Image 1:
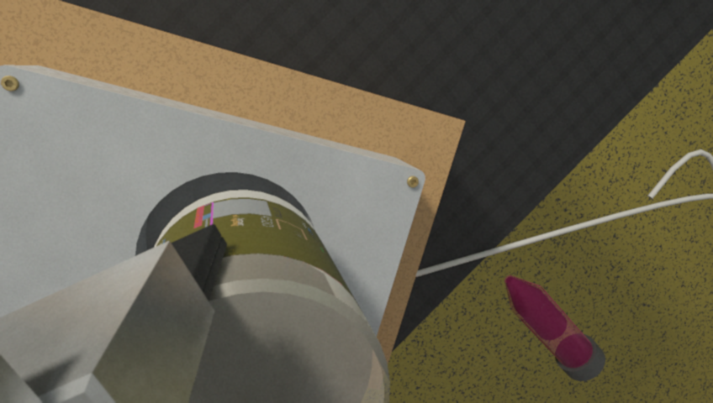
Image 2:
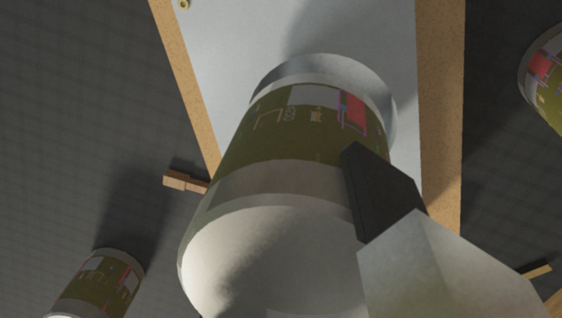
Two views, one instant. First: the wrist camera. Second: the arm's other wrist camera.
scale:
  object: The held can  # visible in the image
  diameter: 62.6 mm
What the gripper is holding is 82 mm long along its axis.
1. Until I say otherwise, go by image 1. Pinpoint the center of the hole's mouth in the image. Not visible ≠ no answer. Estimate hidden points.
[231, 259]
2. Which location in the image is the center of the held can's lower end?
[240, 271]
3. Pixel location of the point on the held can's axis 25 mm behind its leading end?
[243, 300]
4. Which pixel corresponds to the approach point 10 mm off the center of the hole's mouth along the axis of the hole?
[231, 268]
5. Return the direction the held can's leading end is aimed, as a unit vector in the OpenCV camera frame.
[-0.25, -0.24, 0.94]
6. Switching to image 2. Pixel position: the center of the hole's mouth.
[320, 126]
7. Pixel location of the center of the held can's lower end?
[311, 139]
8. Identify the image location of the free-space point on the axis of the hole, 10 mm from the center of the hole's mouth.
[319, 137]
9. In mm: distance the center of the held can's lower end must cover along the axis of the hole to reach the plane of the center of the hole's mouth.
16.7 mm
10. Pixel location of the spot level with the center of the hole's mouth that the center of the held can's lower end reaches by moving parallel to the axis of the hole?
[314, 122]
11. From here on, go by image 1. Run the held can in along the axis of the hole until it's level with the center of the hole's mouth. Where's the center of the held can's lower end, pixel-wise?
[239, 255]
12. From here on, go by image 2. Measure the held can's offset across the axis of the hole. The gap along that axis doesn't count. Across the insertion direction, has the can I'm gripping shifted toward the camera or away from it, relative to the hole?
It has shifted toward the camera.
